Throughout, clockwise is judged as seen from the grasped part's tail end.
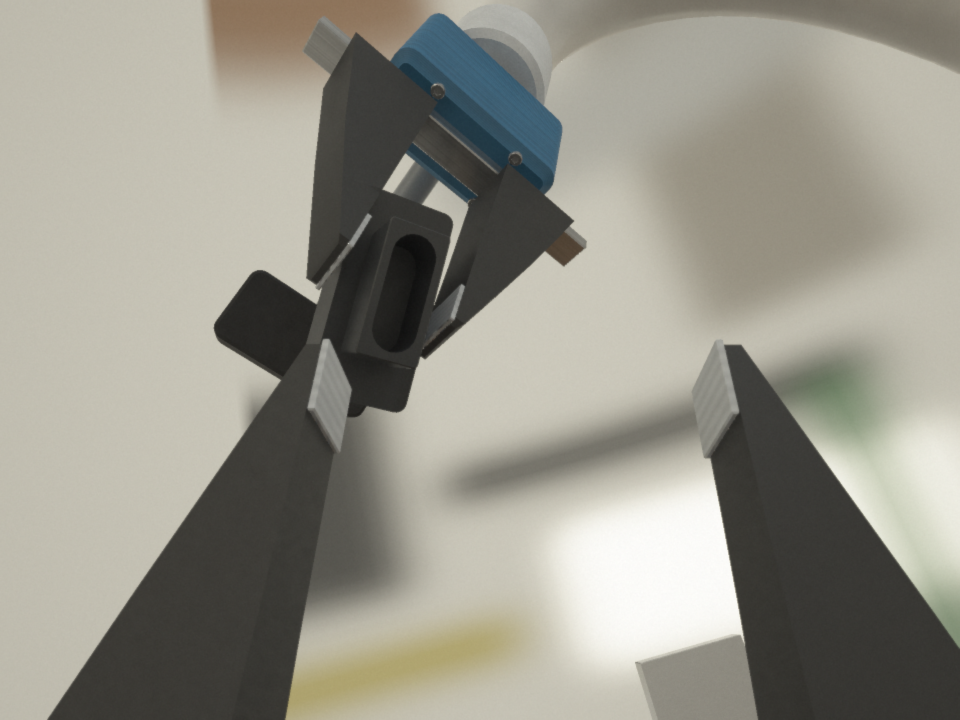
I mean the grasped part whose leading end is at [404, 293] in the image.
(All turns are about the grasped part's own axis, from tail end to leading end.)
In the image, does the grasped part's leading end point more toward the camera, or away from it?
Toward
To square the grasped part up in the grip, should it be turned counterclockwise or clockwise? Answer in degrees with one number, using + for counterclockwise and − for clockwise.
18.2
